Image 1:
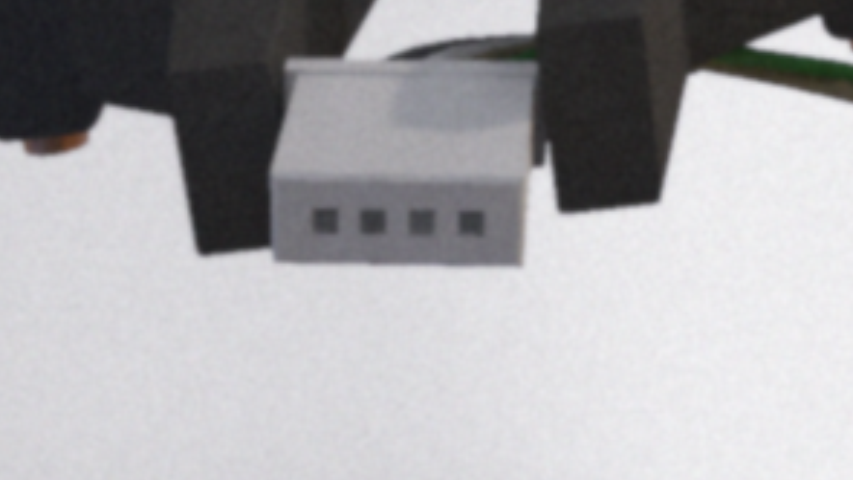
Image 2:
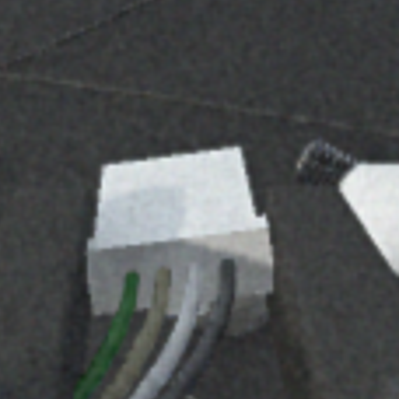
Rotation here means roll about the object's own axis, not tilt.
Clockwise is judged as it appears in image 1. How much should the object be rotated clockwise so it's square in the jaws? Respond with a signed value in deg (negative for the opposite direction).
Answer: -8
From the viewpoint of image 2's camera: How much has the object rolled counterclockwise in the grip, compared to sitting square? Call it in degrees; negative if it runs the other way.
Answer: 8
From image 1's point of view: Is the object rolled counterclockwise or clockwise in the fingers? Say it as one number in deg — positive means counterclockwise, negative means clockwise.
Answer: -8
